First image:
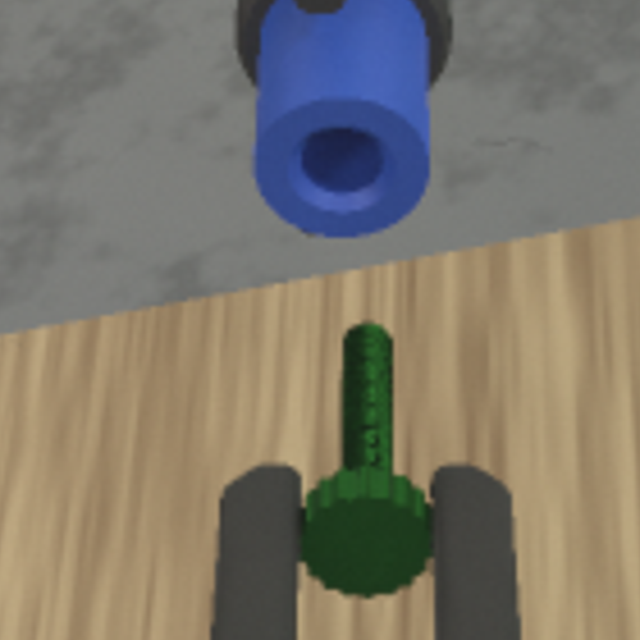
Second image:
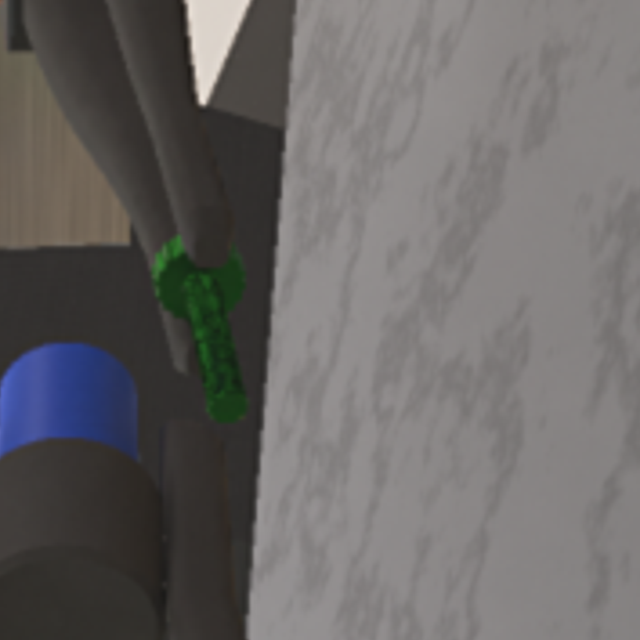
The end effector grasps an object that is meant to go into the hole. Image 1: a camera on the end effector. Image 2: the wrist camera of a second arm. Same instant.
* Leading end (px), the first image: (367, 341)
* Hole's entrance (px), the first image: (341, 169)
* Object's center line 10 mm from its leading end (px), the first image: (366, 449)
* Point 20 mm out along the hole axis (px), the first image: (338, 413)
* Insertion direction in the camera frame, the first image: [0.01, -0.68, 0.74]
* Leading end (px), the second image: (228, 408)
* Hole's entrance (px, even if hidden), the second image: (68, 399)
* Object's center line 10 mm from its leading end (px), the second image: (210, 329)
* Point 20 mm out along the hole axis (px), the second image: (70, 247)
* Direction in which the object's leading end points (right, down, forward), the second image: [0.08, 0.59, -0.81]
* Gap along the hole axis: 1.3 mm
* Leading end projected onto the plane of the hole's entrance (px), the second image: (229, 419)
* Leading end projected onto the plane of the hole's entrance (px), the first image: (367, 327)
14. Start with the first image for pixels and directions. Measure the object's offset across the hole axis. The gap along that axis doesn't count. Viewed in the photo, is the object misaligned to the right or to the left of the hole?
Right
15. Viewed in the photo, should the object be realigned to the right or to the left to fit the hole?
Left
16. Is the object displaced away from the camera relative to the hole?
Yes
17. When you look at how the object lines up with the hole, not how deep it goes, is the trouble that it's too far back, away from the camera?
Yes
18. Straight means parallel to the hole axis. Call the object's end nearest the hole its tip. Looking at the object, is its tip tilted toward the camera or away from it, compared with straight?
away
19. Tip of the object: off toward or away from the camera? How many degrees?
Away, 5°
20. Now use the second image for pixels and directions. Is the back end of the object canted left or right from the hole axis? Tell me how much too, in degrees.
5° left
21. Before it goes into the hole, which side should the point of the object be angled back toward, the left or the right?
It should be angled back toward the left.
